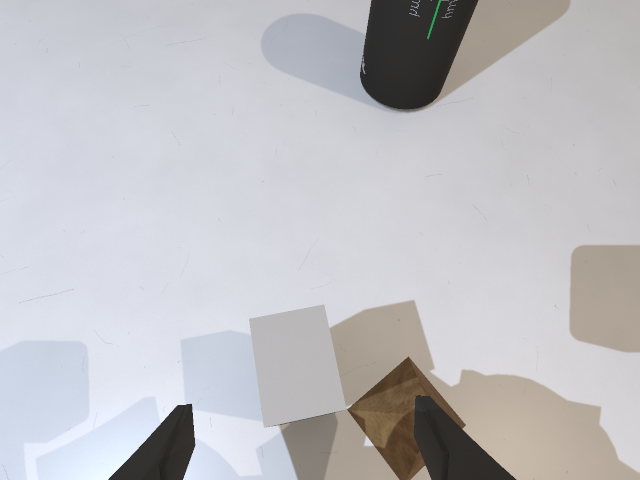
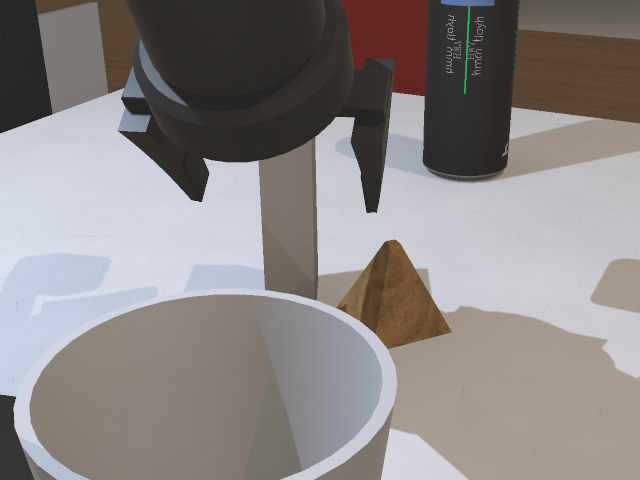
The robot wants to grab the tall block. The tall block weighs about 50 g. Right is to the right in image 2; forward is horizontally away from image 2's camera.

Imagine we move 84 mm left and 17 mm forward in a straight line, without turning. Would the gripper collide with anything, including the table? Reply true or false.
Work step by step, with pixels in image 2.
Path of the gripper's tip: (285, 192) to (97, 181)
Height above the table: 58 mm to 58 mm
After 25 mm, a finger hits the tall block at (311, 171).
Answer: true
